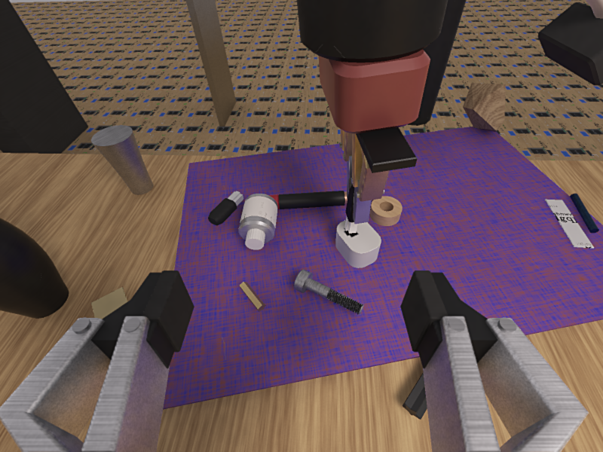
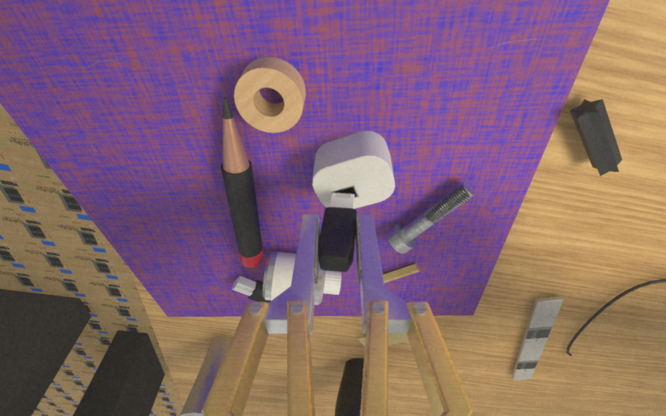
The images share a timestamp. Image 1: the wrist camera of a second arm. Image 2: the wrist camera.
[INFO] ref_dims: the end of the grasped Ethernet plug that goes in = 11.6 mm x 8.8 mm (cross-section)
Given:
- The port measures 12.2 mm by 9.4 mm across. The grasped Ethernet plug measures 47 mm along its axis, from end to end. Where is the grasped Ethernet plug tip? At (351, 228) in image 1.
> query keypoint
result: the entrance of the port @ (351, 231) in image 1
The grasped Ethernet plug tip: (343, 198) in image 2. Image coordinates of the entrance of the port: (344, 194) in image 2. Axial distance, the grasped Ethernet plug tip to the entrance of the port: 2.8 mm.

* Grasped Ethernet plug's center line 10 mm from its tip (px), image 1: (352, 220)
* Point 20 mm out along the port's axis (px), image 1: (353, 216)
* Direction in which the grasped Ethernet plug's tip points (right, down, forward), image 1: [-0.03, 0.73, 0.69]
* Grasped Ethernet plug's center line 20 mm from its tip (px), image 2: (339, 222)
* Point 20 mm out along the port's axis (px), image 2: (344, 220)
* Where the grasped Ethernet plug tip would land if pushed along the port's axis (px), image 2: (343, 194)
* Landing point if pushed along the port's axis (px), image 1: (350, 230)
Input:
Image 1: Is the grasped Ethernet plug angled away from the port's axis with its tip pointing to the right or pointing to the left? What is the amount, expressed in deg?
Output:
3° left
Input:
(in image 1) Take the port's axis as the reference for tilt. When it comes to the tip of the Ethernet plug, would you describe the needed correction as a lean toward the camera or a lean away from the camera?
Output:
Away
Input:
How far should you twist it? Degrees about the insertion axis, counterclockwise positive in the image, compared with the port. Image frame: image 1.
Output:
+21
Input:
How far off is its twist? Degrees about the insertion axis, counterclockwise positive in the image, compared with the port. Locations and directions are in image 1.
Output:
-21
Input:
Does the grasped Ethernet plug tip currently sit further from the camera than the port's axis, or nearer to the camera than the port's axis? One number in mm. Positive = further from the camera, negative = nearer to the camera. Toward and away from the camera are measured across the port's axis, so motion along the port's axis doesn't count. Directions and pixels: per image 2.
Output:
+0.2
